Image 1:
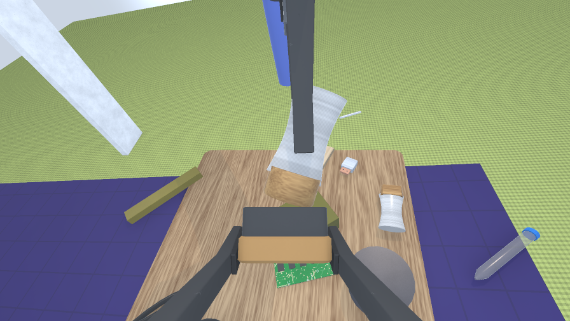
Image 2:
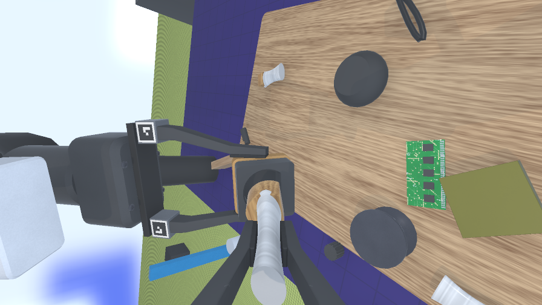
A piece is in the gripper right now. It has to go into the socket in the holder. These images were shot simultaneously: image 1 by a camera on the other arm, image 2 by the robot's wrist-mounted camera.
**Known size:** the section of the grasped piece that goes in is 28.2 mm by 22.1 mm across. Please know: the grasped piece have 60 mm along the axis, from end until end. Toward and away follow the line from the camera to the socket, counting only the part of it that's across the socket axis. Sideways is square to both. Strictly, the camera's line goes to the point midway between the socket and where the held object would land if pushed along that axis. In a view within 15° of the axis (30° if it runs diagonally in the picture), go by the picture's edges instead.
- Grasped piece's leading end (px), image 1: (287, 199)
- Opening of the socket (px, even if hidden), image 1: (284, 208)
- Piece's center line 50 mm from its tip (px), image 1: (314, 110)
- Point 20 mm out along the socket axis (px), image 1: (284, 171)
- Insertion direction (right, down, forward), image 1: [0.00, 0.97, -0.22]
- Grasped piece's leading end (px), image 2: (269, 196)
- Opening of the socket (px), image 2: (266, 192)
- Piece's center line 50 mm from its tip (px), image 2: (268, 266)
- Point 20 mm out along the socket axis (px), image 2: (273, 204)
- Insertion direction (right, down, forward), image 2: [-0.22, -0.21, 0.95]
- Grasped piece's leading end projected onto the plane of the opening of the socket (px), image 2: (267, 194)
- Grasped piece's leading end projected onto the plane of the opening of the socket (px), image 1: (287, 208)
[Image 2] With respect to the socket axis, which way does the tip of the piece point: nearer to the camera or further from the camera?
Nearer
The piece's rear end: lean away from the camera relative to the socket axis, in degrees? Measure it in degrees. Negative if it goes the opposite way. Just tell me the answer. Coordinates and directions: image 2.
+11
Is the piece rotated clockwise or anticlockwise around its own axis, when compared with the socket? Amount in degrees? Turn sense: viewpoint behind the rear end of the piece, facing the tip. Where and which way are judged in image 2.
Anticlockwise, 9°
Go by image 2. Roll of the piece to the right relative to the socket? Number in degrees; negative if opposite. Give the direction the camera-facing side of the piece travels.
-9
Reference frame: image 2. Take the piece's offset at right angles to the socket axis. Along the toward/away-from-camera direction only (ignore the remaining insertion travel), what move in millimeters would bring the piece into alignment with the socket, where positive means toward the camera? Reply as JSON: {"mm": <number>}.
{"mm": 1}
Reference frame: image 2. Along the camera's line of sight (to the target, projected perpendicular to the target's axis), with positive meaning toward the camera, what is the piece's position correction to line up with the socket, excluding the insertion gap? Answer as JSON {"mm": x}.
{"mm": 1}
